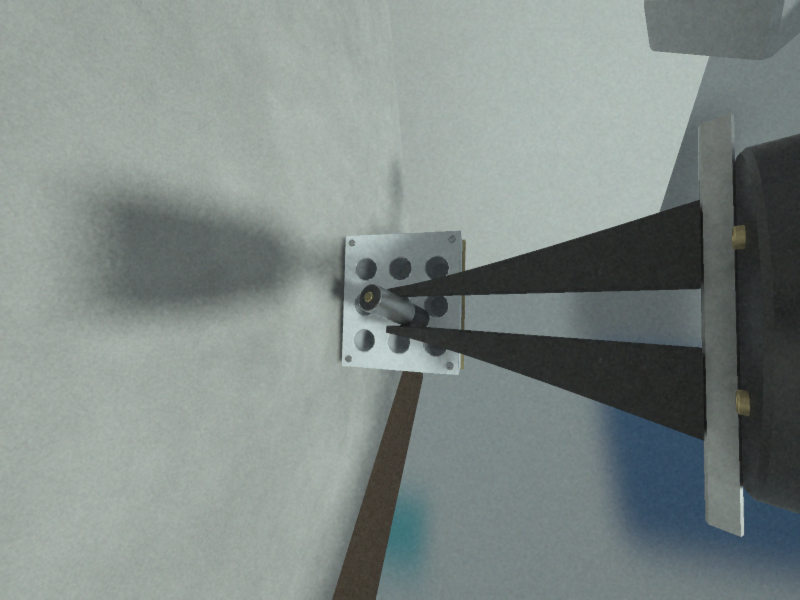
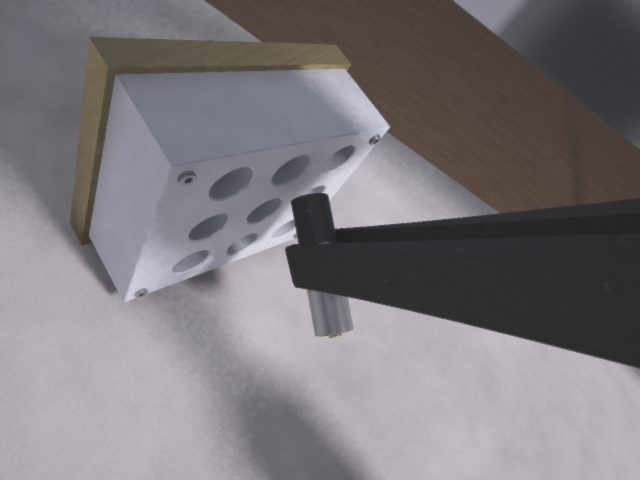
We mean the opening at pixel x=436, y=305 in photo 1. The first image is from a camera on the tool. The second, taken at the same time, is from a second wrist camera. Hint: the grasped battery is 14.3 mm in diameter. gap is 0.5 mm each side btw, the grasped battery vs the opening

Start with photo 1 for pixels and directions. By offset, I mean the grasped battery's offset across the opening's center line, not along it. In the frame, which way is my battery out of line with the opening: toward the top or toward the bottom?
bottom
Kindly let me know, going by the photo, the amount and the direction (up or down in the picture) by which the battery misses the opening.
Down, 8.8 mm
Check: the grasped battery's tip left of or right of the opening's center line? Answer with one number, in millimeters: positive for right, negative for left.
-9.5
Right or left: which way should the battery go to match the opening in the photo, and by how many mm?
Right, 9.5 mm
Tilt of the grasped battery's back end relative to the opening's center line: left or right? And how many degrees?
19° left
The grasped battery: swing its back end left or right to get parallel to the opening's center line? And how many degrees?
19° right
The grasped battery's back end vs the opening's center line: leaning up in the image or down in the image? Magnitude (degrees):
14° up
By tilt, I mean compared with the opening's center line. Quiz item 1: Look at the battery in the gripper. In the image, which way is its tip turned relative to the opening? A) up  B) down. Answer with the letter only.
B
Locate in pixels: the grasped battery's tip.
x=419, y=319
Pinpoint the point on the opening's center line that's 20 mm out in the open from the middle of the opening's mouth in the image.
x=431, y=305
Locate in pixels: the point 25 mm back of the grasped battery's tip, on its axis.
x=397, y=309
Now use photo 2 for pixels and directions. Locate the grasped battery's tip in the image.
x=309, y=197
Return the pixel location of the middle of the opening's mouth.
x=291, y=170
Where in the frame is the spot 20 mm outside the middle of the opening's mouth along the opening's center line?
x=323, y=216
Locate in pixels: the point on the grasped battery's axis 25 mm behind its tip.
x=321, y=264
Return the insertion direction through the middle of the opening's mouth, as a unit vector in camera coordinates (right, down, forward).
[-0.54, -0.81, 0.23]
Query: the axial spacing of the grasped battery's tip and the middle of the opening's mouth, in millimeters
7.3
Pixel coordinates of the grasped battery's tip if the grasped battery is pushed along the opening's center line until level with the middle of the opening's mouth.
x=298, y=182
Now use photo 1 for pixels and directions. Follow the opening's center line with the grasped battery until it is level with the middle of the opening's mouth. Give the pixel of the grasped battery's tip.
x=421, y=319
